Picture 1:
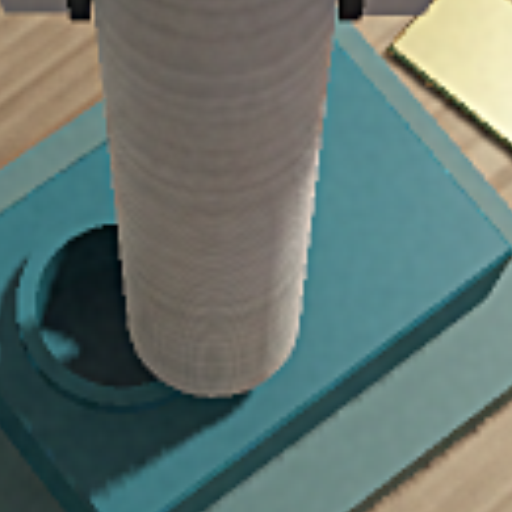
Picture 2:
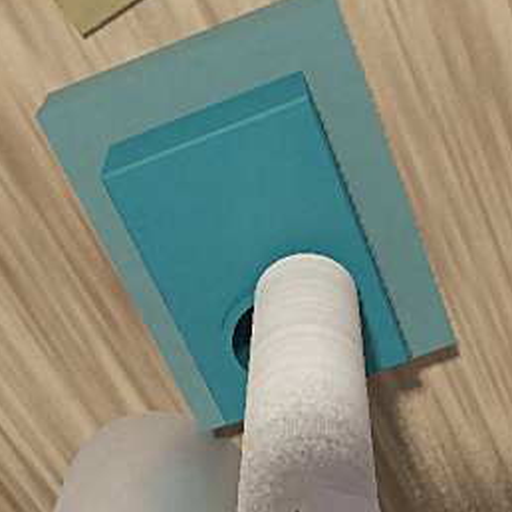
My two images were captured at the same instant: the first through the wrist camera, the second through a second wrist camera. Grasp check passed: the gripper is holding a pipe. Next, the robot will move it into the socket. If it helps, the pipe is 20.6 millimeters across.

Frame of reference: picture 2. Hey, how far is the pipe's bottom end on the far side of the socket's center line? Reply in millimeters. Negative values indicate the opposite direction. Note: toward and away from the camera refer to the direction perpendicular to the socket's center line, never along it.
-9.5

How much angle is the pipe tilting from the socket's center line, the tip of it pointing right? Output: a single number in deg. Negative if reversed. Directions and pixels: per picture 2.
+4

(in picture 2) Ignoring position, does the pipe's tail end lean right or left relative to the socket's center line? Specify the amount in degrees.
4 degrees left

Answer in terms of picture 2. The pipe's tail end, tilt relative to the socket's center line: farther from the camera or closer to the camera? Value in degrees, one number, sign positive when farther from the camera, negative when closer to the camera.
+2

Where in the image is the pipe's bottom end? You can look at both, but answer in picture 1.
(213, 315)

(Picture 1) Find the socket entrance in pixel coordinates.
(121, 304)

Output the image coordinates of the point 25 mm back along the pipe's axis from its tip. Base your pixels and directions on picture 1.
(214, 232)

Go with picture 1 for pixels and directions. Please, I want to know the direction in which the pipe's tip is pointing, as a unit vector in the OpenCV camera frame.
[0.01, 0.34, 0.94]

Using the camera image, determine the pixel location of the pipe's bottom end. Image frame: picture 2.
(306, 299)

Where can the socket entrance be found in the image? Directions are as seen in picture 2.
(282, 341)

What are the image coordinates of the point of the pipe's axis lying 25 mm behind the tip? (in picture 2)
(306, 369)

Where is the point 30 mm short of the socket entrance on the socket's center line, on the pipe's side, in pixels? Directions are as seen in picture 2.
(291, 423)

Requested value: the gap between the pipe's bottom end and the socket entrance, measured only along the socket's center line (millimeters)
1.0

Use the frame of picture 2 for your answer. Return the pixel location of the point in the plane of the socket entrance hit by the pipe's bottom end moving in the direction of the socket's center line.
(305, 297)

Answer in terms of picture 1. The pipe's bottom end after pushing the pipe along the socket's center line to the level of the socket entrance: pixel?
(213, 318)

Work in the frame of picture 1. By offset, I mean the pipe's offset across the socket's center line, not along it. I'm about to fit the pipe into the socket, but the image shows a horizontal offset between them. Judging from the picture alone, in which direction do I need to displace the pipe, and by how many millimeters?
Left, 11.1 mm.

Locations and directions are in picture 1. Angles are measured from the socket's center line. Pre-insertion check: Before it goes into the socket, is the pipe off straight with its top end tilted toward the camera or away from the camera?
Its top end is tilted 2° away from the camera.

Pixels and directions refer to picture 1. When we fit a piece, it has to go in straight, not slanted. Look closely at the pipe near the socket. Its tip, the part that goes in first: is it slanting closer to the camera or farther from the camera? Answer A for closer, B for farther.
A
